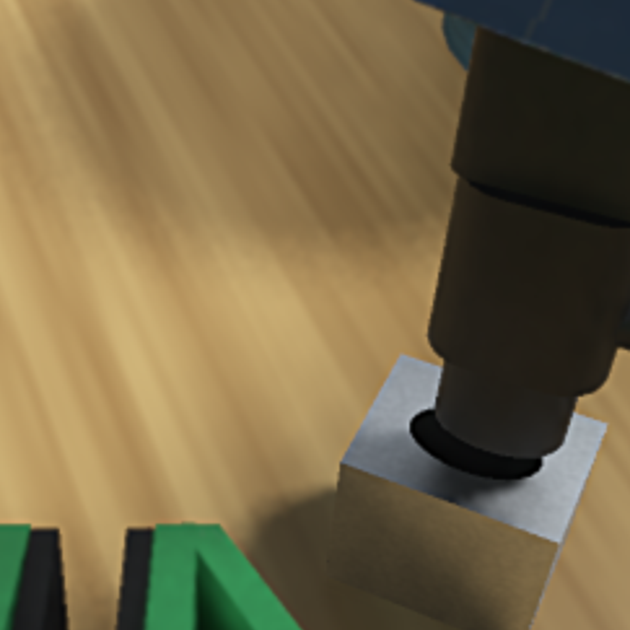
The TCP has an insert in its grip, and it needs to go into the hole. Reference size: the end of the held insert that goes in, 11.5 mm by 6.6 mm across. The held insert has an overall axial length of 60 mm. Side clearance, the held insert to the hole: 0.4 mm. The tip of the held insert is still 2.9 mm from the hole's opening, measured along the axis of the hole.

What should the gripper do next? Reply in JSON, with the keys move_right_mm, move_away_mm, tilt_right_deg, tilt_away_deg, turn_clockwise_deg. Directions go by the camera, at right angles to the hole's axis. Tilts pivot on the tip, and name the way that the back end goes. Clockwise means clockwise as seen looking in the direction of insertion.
{"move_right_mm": -1.5, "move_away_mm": 0.3, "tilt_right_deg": 0, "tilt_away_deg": -3, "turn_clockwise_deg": 3}
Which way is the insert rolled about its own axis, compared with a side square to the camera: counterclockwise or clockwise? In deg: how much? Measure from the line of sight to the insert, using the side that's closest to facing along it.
5° clockwise
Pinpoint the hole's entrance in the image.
(475, 442)
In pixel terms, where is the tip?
(497, 427)
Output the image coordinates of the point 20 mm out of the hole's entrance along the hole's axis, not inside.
(517, 274)
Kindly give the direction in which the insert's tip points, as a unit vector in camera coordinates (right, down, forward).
[-0.02, 0.68, 0.74]
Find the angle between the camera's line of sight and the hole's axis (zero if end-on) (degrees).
42
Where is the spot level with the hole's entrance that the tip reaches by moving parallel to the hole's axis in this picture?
(491, 449)
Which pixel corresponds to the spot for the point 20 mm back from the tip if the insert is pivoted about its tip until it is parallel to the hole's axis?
(543, 251)
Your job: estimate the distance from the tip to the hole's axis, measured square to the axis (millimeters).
1.5
